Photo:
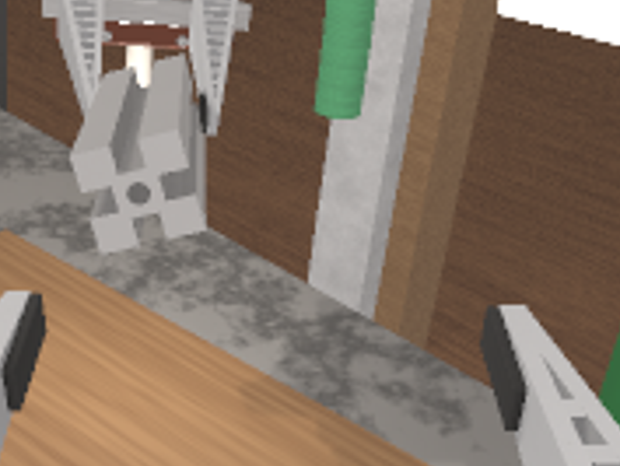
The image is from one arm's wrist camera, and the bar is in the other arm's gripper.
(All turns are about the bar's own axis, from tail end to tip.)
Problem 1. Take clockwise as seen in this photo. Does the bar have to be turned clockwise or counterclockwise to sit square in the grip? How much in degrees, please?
clockwise, 19 deg
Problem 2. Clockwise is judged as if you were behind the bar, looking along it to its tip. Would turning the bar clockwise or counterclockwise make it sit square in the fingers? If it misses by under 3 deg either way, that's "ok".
counterclockwise
